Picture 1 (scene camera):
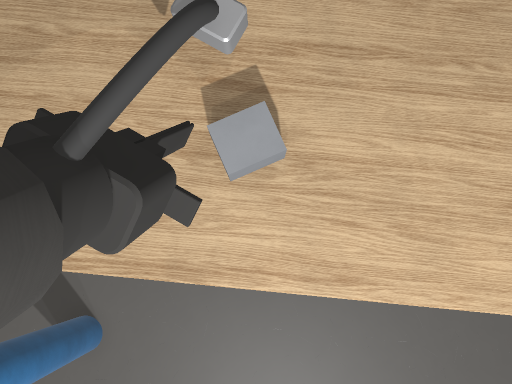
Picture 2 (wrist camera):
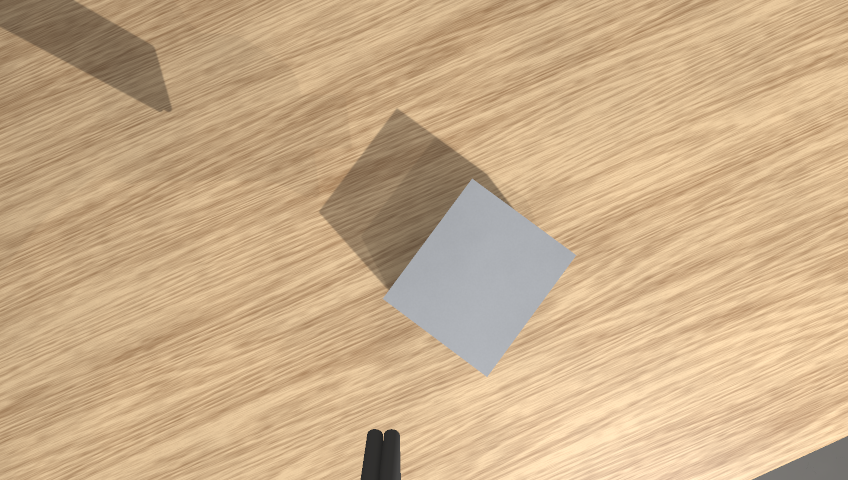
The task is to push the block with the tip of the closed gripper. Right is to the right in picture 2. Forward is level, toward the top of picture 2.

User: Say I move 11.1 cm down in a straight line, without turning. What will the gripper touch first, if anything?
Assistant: Nothing
